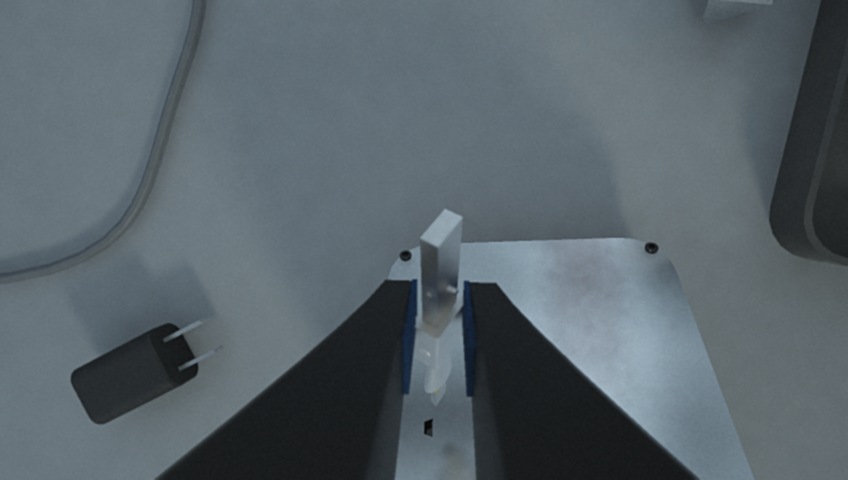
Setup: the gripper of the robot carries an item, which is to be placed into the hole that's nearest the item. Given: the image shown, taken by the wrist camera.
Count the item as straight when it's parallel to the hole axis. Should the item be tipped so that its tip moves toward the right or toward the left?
Its tip should move toward the right.
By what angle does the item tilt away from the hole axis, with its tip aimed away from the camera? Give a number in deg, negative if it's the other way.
3.1
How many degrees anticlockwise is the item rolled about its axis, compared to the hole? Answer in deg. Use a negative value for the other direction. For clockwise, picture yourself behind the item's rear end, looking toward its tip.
-31.0
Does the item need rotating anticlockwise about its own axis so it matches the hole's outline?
yes
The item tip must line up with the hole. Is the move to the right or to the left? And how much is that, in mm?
4.0 mm left
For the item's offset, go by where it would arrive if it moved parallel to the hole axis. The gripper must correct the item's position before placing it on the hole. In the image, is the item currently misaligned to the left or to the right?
To the right
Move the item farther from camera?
Yes
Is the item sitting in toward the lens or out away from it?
in
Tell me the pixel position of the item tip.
x=437, y=397
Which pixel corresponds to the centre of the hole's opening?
x=428, y=427
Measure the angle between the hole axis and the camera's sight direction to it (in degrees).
21.2
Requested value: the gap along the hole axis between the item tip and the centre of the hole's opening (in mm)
19.5
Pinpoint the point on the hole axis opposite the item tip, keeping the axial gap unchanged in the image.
x=420, y=397
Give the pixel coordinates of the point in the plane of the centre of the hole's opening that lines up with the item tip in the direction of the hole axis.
x=443, y=427
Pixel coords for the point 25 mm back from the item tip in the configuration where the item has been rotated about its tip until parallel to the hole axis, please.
x=427, y=346
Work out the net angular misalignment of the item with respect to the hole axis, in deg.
5.6
